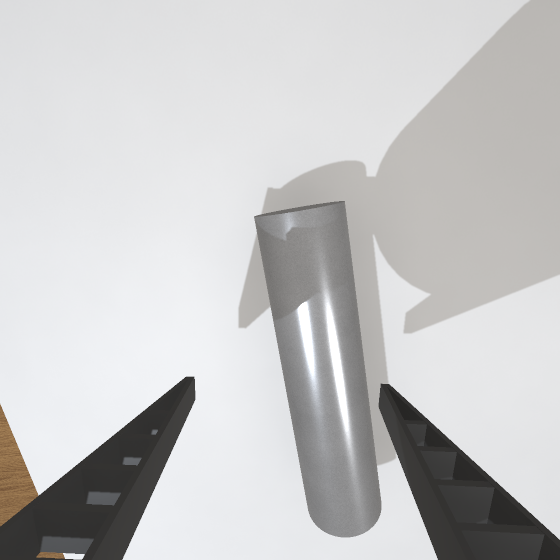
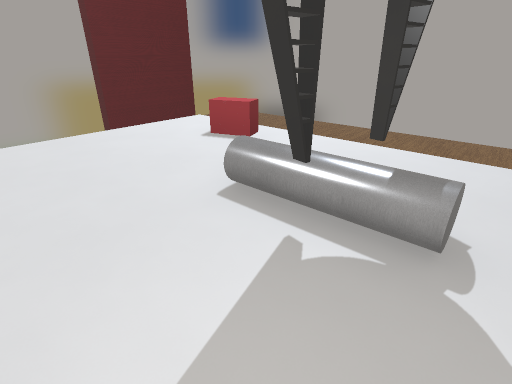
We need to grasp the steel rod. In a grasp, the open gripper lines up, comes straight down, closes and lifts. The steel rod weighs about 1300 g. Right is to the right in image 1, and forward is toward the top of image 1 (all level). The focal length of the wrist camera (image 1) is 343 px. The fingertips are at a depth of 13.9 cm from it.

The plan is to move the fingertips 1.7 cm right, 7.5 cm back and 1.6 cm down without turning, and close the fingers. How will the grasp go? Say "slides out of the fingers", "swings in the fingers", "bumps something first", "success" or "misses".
slides out of the fingers

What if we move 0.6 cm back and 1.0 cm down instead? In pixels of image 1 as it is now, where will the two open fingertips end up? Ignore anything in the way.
(202, 388) and (372, 395)

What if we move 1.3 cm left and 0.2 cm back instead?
(164, 391) and (347, 399)

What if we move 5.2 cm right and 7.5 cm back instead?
(318, 537) and (484, 546)

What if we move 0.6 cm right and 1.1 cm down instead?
(214, 374) and (386, 380)

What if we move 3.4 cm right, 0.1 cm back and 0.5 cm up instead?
(278, 398) and (472, 406)

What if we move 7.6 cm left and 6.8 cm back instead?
(42, 516) and (202, 524)

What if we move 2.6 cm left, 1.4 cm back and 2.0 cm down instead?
(153, 390) and (310, 396)
